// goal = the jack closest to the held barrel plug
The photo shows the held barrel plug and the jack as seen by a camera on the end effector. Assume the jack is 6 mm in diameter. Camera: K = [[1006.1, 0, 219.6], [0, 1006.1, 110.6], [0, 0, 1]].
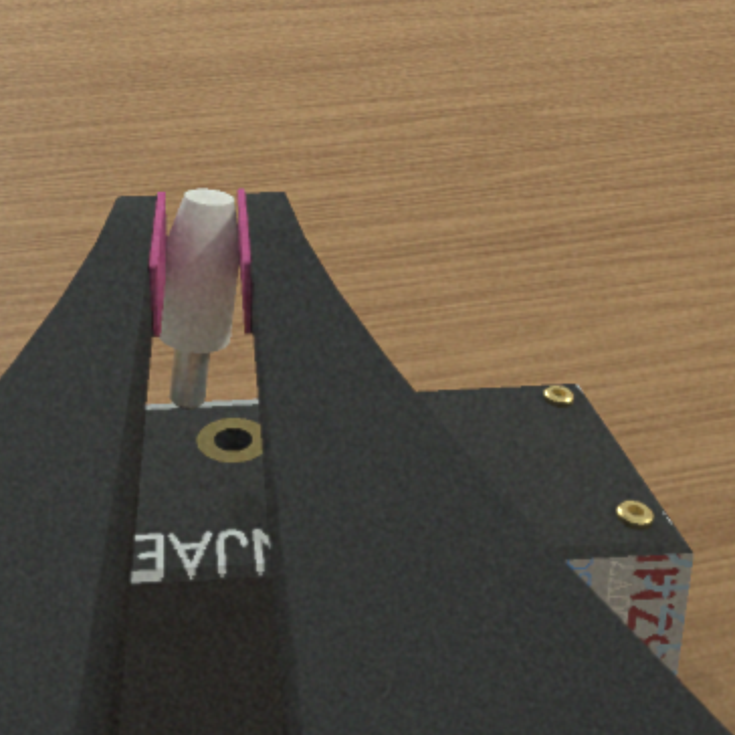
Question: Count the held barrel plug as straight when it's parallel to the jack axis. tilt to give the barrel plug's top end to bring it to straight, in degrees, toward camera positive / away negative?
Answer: +4°

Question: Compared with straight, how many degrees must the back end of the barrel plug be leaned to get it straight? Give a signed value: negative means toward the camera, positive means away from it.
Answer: -4°

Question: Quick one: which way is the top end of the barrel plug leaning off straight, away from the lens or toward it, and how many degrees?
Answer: Away from the lens, 4°

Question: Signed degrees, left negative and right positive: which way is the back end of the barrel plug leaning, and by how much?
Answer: +8°

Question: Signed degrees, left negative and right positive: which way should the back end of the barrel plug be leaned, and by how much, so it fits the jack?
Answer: -8°

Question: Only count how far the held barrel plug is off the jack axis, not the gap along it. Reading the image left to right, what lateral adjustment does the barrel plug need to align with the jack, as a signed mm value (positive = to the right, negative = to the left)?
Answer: +6.9 mm

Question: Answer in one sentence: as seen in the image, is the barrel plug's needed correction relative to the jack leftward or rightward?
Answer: Its needed correction is rightward.
